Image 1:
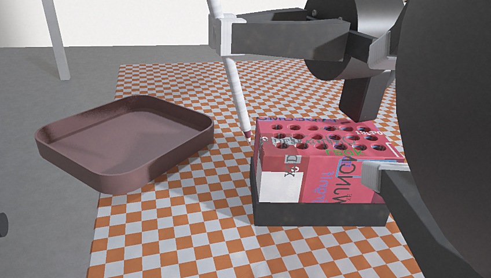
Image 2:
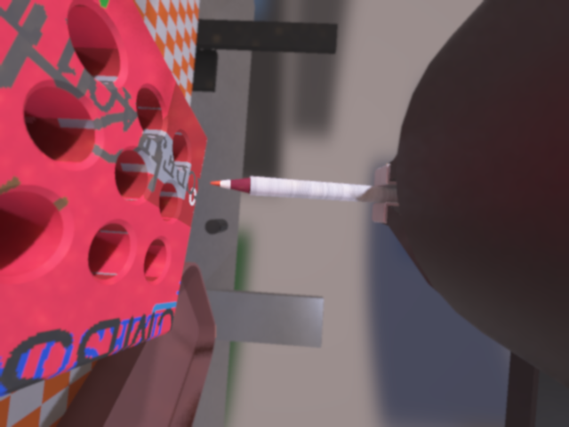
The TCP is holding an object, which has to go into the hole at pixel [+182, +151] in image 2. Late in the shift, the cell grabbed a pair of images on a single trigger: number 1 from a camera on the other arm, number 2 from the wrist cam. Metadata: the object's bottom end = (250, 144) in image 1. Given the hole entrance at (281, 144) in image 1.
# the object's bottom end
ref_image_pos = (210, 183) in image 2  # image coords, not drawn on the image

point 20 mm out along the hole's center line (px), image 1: (284, 124)
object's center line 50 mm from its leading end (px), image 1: (237, 93)
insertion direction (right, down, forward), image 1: [-0.05, 0.87, 0.49]
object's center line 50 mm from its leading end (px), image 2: (318, 190)
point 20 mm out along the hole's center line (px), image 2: (244, 154)
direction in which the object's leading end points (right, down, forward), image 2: [-0.97, -0.04, -0.26]
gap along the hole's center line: 0 mm
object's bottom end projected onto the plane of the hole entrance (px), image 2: (209, 183)
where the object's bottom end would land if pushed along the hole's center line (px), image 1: (250, 145)
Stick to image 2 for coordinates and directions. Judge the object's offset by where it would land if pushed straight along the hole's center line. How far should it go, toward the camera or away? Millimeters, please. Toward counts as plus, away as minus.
+25 mm
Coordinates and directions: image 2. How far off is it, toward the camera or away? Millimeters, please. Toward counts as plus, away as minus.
-25 mm
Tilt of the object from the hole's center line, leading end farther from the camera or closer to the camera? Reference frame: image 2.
closer
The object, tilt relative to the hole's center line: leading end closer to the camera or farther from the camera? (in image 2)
closer
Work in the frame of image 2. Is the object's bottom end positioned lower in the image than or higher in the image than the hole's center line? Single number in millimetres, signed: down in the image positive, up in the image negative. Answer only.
11
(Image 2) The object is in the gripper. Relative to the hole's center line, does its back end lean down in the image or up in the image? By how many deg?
down, 2 degrees
